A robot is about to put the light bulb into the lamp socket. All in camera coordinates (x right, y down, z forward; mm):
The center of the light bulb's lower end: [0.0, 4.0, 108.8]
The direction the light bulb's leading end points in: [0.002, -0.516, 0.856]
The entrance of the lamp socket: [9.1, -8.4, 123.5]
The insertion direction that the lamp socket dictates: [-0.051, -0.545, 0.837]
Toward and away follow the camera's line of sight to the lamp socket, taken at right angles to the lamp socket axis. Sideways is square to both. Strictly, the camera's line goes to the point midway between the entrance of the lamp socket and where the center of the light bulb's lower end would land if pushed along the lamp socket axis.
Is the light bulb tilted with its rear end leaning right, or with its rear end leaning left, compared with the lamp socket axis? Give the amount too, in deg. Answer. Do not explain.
Left, 3 degrees
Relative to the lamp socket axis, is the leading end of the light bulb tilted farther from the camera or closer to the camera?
Farther
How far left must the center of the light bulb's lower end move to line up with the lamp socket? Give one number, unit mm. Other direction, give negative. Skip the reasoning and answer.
-10
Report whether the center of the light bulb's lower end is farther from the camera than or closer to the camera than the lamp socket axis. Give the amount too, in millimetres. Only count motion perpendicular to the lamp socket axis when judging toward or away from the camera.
Farther, 1 mm
